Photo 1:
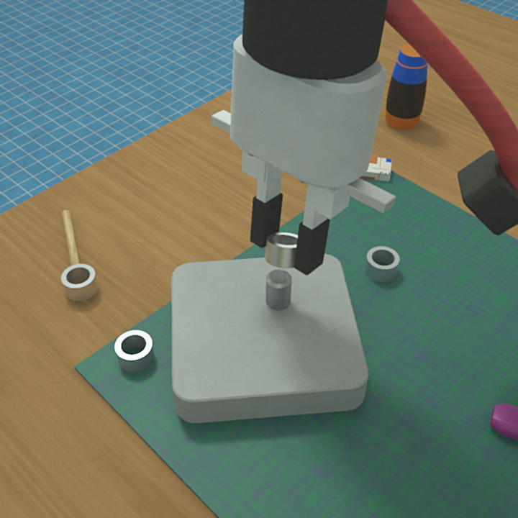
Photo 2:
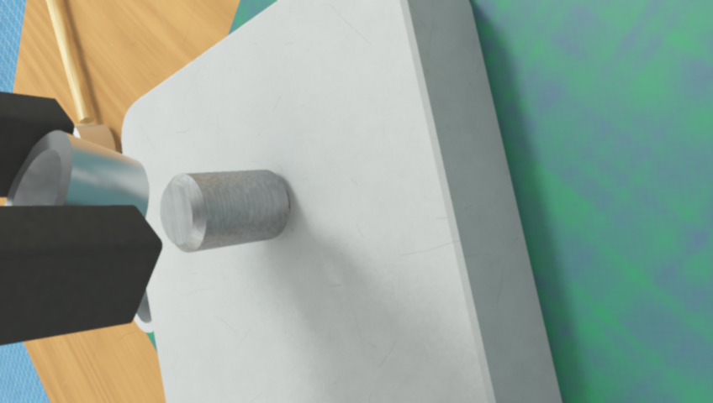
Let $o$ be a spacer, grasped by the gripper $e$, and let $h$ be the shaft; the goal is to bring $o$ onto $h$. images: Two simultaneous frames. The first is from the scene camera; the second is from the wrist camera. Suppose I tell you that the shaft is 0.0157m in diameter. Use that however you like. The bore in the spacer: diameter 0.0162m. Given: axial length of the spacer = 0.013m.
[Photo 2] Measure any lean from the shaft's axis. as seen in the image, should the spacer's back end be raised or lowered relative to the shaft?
it should be lowered.
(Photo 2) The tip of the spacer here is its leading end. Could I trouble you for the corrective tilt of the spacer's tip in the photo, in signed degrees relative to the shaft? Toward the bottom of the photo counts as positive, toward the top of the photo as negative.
-21°
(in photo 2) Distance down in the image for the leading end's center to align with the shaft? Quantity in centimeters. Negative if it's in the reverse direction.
0.0
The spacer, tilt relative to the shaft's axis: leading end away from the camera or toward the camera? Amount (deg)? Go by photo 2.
Away, 5°
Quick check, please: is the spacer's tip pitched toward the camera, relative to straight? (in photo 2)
No
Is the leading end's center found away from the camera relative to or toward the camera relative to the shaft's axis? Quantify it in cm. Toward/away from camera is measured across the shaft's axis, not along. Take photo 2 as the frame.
Toward, 0.3 cm
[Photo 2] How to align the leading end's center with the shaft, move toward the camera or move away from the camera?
Away
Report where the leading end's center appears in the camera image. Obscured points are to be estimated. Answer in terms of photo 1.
[283, 260]
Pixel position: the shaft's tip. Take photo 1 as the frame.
[279, 276]
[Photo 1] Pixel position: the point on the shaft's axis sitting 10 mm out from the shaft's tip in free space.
[279, 265]
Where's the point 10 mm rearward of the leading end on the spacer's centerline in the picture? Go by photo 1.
[285, 245]
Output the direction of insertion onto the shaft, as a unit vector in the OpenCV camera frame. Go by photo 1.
[0.00, 0.71, 0.71]
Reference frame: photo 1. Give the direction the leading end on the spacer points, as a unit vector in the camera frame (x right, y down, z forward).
[-0.09, 0.91, 0.41]
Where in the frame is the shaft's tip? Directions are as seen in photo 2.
[175, 214]
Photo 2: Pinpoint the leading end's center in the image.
[111, 219]
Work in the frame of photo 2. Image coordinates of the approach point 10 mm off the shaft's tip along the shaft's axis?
[126, 219]
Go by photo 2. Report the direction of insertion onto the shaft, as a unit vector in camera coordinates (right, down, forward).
[0.68, -0.08, 0.73]
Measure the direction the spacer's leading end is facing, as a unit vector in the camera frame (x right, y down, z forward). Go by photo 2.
[0.62, 0.29, 0.73]
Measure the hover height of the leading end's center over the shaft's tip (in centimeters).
1.4 cm
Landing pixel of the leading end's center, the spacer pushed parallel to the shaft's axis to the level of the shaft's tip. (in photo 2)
[182, 211]
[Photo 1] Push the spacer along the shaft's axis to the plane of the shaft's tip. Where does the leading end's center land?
[283, 276]
